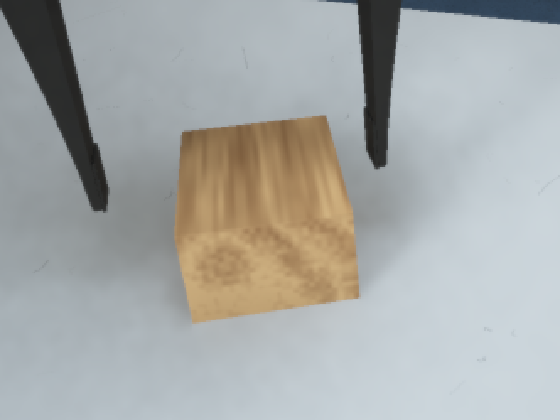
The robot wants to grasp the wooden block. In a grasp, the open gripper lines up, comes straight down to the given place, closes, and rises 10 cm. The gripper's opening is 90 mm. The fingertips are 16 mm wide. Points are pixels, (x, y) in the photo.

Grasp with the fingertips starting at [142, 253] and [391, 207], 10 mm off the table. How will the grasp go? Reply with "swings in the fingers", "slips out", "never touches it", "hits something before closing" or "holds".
holds
